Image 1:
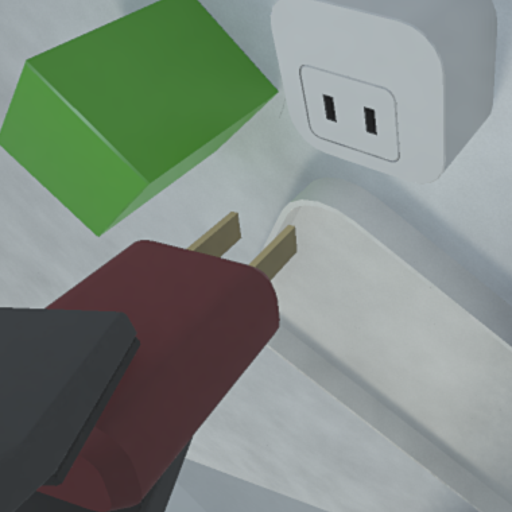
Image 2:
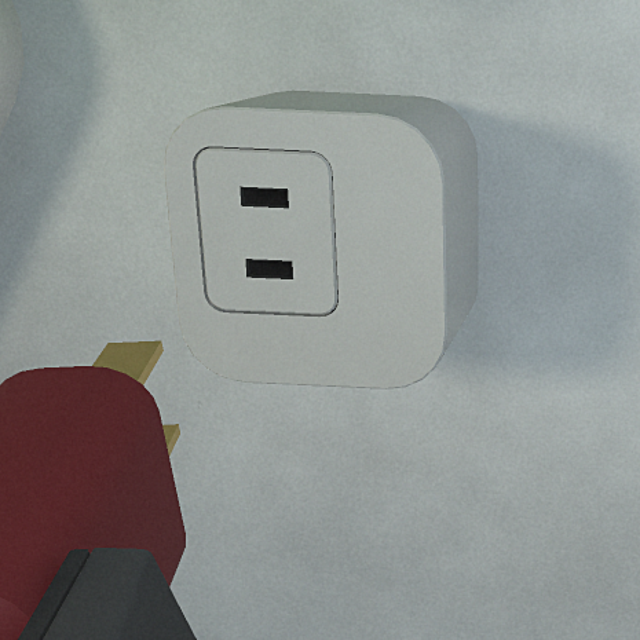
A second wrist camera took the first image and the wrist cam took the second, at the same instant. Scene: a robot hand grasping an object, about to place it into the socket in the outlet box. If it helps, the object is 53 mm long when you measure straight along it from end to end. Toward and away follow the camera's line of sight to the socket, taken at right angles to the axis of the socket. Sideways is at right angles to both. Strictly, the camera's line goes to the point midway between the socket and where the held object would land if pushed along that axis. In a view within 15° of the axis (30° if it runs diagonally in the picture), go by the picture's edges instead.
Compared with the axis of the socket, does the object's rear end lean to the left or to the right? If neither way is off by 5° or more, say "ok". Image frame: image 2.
Right
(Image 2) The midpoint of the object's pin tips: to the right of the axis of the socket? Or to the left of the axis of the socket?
Right
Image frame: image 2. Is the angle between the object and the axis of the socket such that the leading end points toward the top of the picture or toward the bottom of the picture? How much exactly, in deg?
10° up
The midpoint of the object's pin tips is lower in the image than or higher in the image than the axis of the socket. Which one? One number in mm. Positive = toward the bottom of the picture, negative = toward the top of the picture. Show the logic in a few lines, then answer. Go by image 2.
Leading end at (146, 387), socket at (267, 233)
Gap along the axis ≈ 43.6 mm
Pushed straight in, it lands at (277, 289)
Its miss has a component of 55.6 px toward the bottom of the picture
Scale that way ≈ 5.59 px/mm
Offset = 55.6 / 5.59 = 9.9 mm
So: 9.9
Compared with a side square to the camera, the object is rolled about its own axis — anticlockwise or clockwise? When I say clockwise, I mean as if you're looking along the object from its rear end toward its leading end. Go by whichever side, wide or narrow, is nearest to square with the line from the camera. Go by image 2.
Anticlockwise
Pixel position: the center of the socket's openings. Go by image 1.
(349, 114)
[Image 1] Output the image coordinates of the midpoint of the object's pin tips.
(265, 230)
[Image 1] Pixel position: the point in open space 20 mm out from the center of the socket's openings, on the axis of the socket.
(301, 156)
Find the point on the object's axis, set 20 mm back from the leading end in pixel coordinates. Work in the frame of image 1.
(199, 293)
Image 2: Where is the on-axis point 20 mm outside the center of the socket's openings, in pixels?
(213, 265)
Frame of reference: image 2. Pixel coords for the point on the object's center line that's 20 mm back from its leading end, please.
(90, 485)
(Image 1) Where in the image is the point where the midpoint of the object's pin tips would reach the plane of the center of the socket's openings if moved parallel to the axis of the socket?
(381, 120)
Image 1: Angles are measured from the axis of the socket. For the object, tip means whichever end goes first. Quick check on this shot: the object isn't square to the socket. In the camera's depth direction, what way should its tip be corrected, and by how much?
Toward the camera, 14°
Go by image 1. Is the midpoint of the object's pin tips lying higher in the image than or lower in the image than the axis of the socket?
Lower
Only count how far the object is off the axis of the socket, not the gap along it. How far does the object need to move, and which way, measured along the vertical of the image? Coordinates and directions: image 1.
6.6 mm toward the top
